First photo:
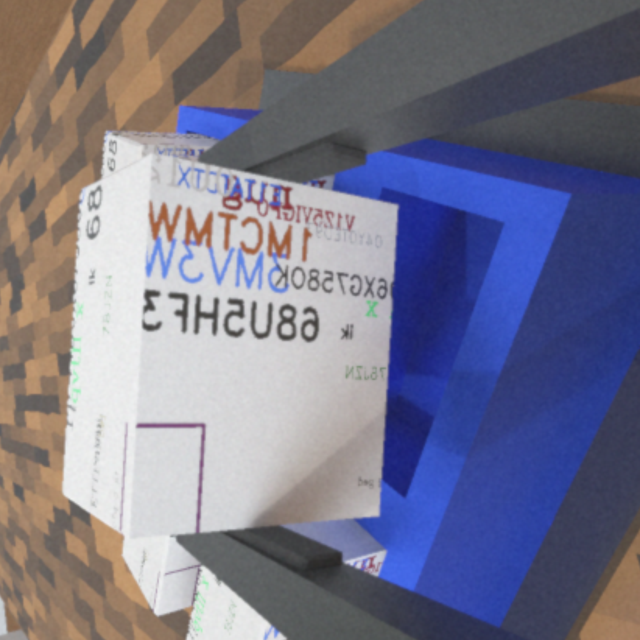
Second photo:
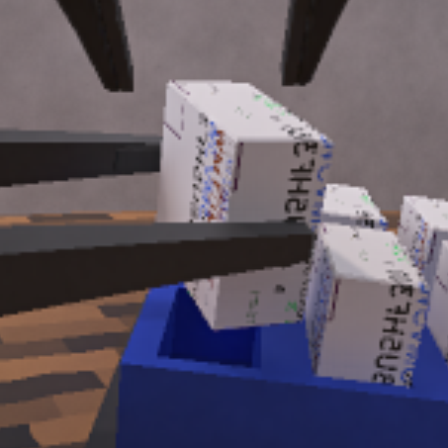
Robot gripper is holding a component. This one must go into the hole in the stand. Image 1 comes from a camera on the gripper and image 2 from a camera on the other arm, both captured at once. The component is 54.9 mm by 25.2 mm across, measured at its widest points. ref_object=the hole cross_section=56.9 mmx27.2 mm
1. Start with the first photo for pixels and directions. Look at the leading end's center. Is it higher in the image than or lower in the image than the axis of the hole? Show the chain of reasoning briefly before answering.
Leading end at (337, 357), hole at (393, 344)
Gap along the axis ≈ 13.2 mm
Pushed straight in, it lands at (388, 351)
Its miss has a component of 5.9 px toward the bottom of the picture
Scale that way ≈ 4.96 px/mm
Offset = 5.9 / 4.96 = 1.2 mm
Final answer: Lower

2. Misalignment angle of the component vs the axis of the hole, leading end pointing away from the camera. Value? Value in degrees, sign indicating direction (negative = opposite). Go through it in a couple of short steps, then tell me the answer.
If it were straight, the component would be seen about 48° from end-on
It's seen about 44° from end-on
Its back end leans 48 - 44 = 4° nearer to the camera, so its leading end points further from the camera
Final answer: 4

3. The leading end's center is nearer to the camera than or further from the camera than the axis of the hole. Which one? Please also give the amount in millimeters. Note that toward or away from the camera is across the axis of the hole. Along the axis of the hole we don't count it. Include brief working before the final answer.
The first photo: leading end at (337, 357), hole at (393, 344)
The second photo: leading end at (222, 278), hole at (214, 323)
Let g be the gap along the axis, d the offset away from the first photo's camera, and s the offset downward in the first photo
s ≈ 1.2 mm
In the first photo it looks 10.3 mm out along the axis: 0.69 g + 0.72 d = 10.3
In the second photo it looks 0.8 mm across the axis (right is positive): 0.86 d - 0.51 s = 0.8
Solving: g = 13.2 mm, d = 1.6 mm
Final answer: Further, 1.6 mm

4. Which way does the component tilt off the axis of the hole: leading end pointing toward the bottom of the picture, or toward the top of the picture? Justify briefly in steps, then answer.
Leading end at (337, 357)
50 mm back along its center line: (105, 344)
If it were straight, that would be at (99, 388)
The difference has a component of 42.7 px toward the top of the picture
At about 6.14 px/mm, that's 42.7 / 6.14 = 7.0 mm
Its back end leans asin(7.0 / 50) = 8° that way, so its leading end points toward the bottom of the picture
Final answer: Down

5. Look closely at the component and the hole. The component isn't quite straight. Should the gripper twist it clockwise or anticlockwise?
clockwise
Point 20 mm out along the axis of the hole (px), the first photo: (314, 354)
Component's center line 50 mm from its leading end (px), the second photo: (243, 111)
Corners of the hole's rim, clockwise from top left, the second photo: (177, 286), (260, 296), (260, 369), (156, 356)
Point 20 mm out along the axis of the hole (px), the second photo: (221, 257)
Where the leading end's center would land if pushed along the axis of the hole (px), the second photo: (217, 321)

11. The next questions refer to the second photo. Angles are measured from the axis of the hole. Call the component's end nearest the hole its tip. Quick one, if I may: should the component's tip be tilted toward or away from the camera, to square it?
Toward
